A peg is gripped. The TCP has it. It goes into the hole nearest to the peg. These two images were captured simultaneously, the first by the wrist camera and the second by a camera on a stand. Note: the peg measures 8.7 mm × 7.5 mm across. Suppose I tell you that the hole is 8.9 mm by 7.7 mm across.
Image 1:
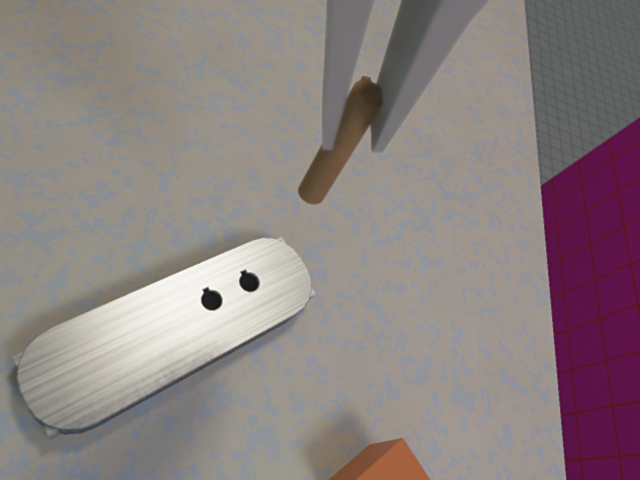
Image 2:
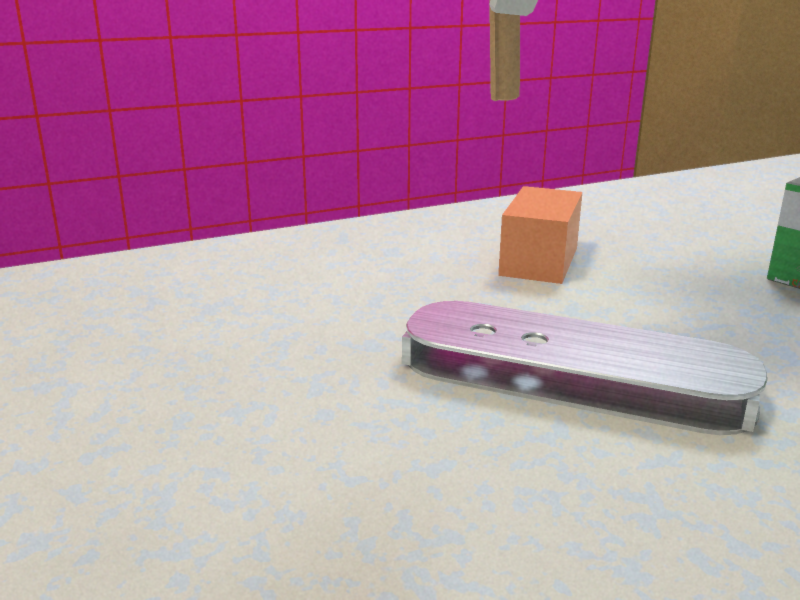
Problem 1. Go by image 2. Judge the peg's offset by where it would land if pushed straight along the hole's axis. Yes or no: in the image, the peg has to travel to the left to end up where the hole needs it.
Yes
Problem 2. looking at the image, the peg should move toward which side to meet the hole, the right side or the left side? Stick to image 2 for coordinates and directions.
the left side
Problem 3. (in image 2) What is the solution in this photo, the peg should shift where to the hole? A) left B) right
A
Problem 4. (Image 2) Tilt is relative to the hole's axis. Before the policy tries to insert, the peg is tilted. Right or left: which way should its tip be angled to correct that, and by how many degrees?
Left, 4 degrees
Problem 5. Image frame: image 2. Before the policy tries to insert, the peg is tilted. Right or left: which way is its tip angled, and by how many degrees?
Right, 4 degrees
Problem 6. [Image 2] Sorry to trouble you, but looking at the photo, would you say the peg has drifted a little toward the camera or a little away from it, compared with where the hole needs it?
toward
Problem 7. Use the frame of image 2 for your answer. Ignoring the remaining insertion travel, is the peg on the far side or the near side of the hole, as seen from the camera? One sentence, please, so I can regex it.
It is on the near side.
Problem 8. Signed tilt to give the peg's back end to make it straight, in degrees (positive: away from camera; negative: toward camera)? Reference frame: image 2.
+5°
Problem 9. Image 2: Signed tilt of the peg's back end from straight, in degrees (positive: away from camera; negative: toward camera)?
-5°
